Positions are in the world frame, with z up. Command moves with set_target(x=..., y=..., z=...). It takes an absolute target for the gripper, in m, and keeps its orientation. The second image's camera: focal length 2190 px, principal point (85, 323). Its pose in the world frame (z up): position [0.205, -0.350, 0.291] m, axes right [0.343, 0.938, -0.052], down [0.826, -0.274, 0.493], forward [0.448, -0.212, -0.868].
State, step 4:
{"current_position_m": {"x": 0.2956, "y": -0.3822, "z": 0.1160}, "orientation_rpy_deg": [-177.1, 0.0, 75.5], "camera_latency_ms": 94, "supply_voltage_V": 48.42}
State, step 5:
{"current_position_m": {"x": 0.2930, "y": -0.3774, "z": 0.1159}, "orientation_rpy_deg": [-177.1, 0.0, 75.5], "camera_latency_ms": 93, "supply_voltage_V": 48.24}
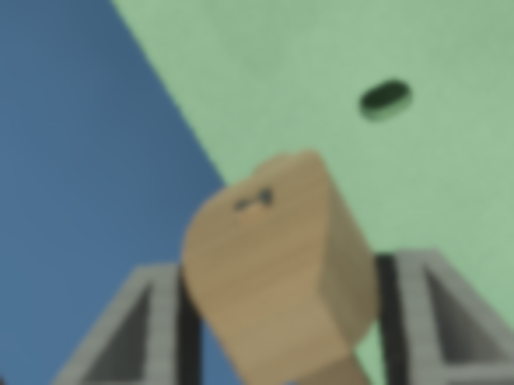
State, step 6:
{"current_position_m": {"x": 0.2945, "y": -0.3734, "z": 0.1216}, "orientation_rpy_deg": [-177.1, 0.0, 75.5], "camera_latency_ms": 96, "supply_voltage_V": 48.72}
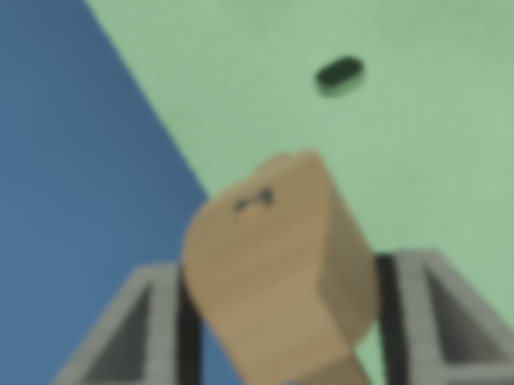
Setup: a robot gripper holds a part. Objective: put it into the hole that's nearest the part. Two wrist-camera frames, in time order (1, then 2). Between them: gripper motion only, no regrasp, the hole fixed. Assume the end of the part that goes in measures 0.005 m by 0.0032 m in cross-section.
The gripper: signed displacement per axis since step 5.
{"x": 0.0015, "y": 0.0040, "z": 0.0057}
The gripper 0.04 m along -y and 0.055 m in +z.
set_target(x=0.2945, y=-0.4134, z=0.1766)
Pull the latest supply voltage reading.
48.72 V
